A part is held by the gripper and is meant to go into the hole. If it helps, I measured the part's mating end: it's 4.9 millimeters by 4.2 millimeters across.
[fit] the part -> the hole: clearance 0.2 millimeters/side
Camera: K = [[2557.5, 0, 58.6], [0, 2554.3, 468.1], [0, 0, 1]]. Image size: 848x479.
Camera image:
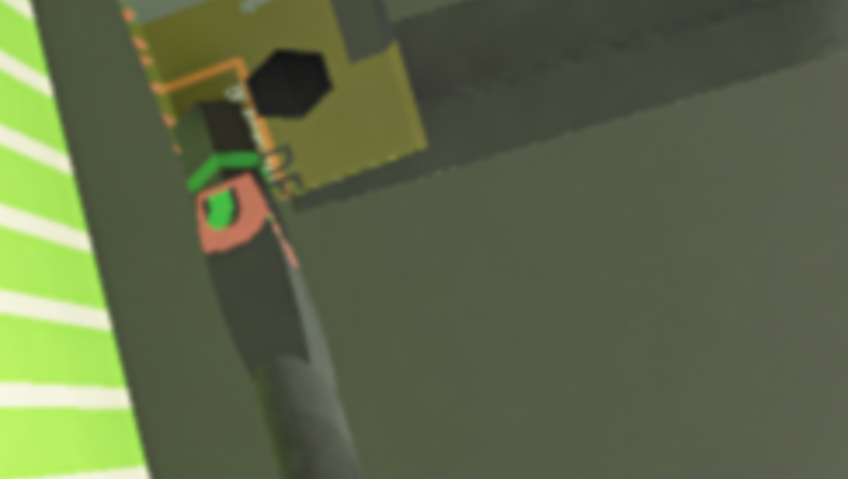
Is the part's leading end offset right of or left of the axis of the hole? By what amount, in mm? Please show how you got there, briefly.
Tip at [210, 124], hole at [289, 84]
Gap along the axis ≈ 0.6 mm
Pushed straight in, it lands at [208, 118]
Its miss has a component of 87.2 px left
Scale that way ≈ 17.12 px/mm
Offset = 87.2 / 17.12 = 5.1 mm
Answer: 5.1 mm left
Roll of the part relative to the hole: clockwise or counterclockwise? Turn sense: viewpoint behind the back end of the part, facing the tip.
Counterclockwise
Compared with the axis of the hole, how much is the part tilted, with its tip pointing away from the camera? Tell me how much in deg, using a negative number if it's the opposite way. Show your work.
Tip at [210, 124]
20 mm back along its center line: [294, 388]
If it were straight, that would be at [283, 343]
The difference has a component of 51.0 px farther from the camera
At about 13.51 px/mm, that's 51.0 / 13.51 = 3.8 mm
Its back end leans asin(3.8 / 20) = 11° that way, so its tip points closer to the camera
Answer: -11
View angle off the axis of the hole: 38°
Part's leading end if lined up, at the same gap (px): [291, 90]
